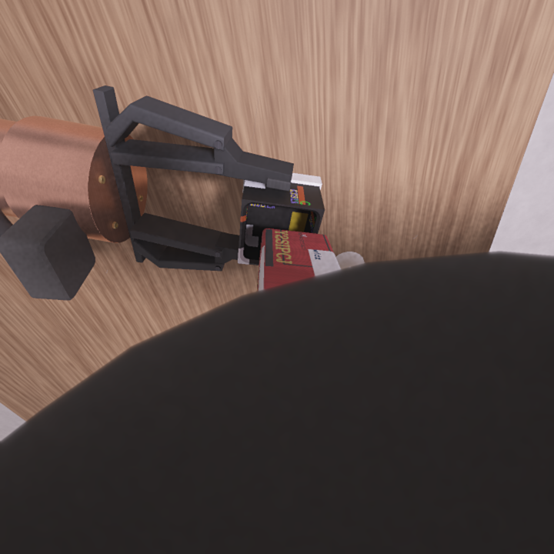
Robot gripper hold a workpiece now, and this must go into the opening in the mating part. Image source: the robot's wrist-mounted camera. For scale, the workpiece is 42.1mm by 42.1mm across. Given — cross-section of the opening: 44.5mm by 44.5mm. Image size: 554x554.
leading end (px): [291, 260]
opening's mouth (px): [277, 238]
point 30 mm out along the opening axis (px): [278, 268]
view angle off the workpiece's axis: 29 degrees
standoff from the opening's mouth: 8.3 mm
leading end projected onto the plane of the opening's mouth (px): [290, 252]
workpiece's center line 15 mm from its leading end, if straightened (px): [291, 275]

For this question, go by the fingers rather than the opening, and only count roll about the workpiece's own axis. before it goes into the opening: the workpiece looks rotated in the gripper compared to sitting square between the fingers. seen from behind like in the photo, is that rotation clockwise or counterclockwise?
clockwise

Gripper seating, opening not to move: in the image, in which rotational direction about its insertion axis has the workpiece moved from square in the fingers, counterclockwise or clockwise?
Clockwise

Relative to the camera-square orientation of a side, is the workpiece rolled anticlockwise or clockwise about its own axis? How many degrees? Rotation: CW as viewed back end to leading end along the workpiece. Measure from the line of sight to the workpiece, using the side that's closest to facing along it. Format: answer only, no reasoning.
16 degrees clockwise

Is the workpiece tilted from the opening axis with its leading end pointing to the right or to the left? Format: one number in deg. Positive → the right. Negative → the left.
-2

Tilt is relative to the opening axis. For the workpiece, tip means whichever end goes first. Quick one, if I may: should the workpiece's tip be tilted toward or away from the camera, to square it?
Toward

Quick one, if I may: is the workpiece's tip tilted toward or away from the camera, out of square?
Away

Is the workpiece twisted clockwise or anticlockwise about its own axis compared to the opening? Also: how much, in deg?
1 degree anticlockwise

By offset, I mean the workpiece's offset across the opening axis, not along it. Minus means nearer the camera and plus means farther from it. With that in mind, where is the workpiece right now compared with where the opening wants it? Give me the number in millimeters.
+12.2 mm
